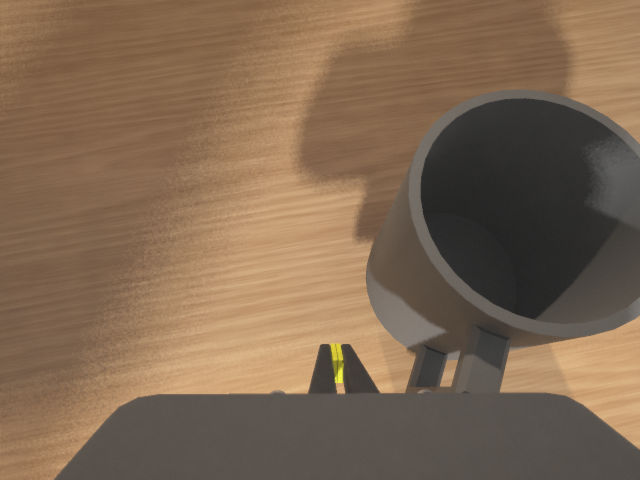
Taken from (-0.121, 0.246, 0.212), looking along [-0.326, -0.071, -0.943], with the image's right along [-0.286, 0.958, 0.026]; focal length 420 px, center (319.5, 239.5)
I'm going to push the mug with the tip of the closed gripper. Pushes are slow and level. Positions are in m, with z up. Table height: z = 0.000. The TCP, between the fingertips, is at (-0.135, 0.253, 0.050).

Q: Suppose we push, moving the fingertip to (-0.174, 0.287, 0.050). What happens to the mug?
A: It slides along with almost no turn.

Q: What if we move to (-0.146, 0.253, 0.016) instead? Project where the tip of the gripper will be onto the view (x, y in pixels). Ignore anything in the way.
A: (338, 335)

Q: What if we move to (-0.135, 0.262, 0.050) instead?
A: (359, 361)

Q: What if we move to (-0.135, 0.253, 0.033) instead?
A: (332, 357)

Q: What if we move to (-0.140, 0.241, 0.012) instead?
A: (309, 343)
